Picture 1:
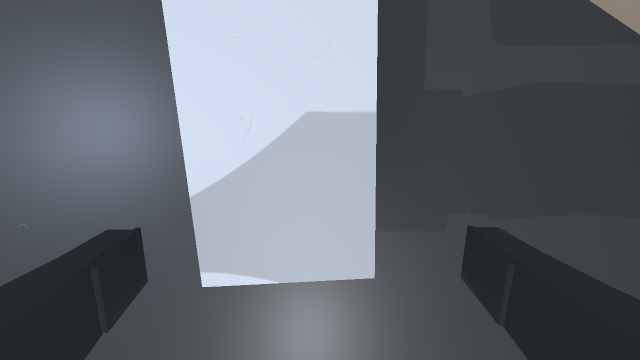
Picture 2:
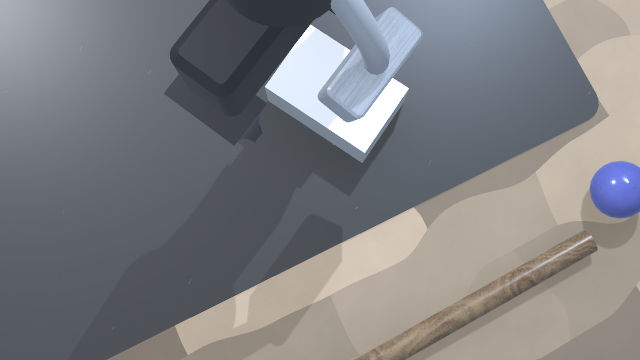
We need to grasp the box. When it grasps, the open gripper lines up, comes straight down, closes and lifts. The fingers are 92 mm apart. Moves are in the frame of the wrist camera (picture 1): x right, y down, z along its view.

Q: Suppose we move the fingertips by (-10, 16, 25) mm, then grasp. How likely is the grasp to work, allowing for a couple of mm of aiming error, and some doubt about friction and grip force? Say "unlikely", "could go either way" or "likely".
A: unlikely

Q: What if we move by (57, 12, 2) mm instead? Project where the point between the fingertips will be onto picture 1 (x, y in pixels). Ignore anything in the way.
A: (500, 293)

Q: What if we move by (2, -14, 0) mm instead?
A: (312, 206)

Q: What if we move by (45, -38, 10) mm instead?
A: (448, 125)
